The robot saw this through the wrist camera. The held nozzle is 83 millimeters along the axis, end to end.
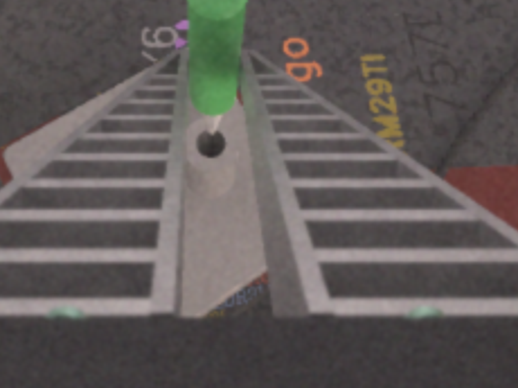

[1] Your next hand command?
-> It's lined up and straight, so slide it straight in.
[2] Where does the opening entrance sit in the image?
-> [210, 143]
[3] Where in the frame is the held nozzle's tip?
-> [211, 131]
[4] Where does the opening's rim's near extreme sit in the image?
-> [210, 157]
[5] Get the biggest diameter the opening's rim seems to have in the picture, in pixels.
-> 30
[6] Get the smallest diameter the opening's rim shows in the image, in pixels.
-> 28
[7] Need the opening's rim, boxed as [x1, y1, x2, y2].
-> [195, 129, 225, 157]
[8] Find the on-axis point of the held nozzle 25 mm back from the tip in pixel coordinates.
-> [212, 99]
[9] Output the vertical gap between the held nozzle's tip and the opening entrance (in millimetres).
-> 10.7
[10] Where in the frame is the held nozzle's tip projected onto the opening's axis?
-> [211, 131]
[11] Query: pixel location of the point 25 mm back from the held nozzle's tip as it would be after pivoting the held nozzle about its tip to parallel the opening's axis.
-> [212, 99]
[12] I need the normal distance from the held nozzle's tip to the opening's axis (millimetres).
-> 0.2
